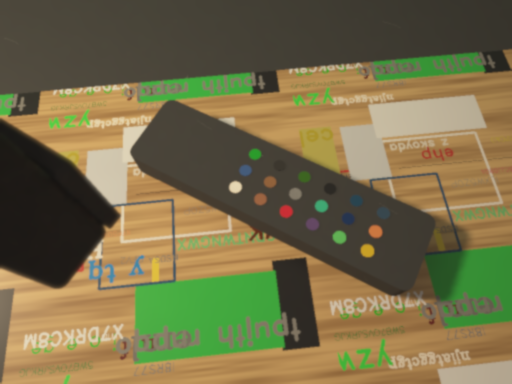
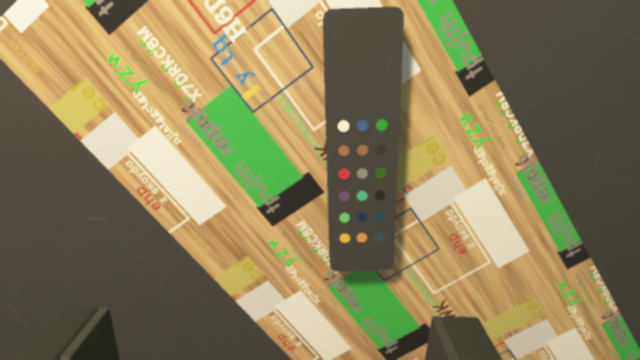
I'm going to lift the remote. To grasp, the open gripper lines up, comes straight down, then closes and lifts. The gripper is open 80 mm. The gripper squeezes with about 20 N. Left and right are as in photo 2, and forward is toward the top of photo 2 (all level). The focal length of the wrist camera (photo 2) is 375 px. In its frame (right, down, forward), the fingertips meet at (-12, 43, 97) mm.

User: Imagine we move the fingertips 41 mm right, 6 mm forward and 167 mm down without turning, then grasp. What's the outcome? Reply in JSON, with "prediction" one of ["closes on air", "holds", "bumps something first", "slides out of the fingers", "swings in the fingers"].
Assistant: {"prediction": "holds"}

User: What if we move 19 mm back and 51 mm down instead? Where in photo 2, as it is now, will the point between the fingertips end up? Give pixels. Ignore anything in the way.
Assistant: (289, 285)

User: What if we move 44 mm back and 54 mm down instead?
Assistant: (291, 330)

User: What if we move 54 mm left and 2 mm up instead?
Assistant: (58, 351)

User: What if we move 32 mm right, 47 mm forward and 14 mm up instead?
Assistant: (428, 198)

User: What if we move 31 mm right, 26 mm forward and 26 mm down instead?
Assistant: (380, 211)

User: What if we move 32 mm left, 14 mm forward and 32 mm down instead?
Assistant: (184, 236)
